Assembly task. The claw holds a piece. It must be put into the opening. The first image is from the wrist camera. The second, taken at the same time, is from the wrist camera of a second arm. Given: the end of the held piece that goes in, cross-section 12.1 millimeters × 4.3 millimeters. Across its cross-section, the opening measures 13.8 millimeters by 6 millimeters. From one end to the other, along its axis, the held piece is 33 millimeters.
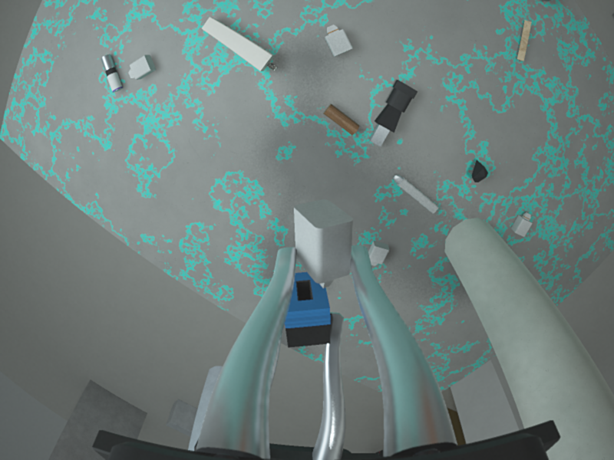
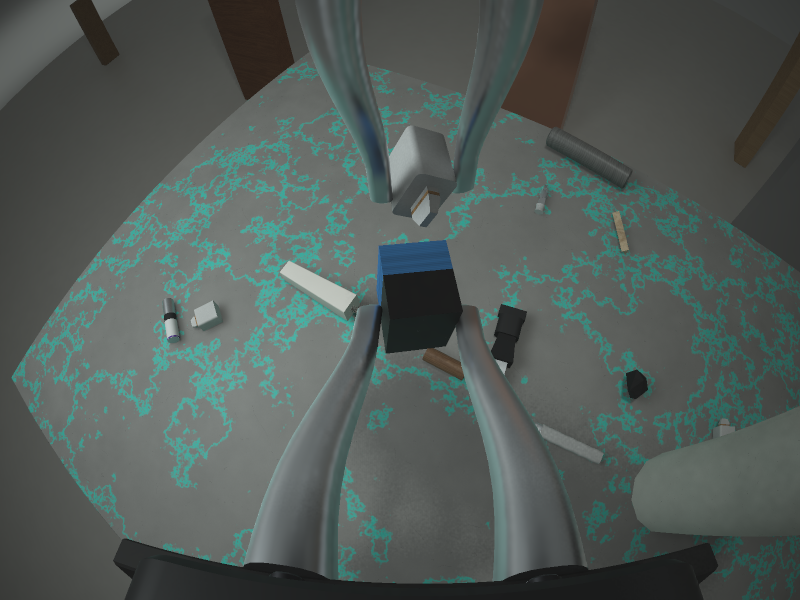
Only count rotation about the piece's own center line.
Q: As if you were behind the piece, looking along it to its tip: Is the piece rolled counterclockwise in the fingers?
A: Yes

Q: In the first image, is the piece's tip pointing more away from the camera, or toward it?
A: Away

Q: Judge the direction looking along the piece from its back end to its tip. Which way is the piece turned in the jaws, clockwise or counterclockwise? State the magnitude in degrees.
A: 27 degrees counterclockwise
